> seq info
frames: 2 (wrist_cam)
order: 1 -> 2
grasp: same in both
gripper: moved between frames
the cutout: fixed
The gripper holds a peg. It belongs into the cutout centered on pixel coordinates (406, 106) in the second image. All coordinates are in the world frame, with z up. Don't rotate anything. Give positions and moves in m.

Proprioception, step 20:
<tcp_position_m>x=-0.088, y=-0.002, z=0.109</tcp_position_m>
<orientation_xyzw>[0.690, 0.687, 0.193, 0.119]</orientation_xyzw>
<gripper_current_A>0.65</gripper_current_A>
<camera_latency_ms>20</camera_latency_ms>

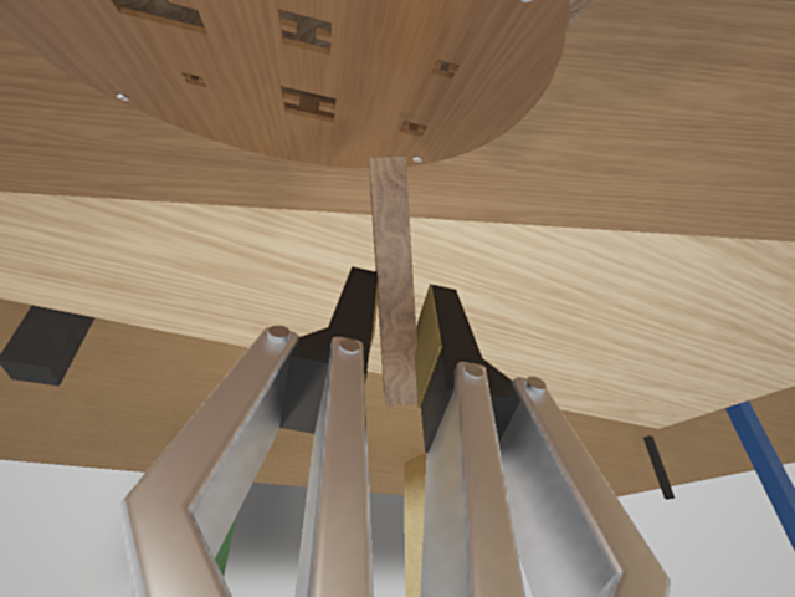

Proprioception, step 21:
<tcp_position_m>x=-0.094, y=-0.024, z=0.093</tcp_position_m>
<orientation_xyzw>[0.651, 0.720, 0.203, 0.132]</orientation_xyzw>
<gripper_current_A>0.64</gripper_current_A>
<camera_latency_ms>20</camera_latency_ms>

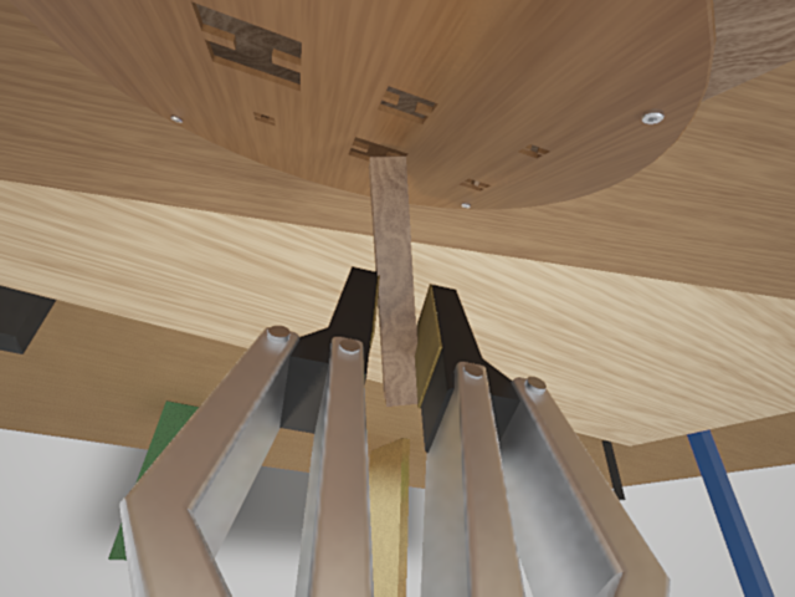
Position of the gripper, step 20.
x=-0.088, y=-0.002, z=0.109
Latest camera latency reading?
20 ms
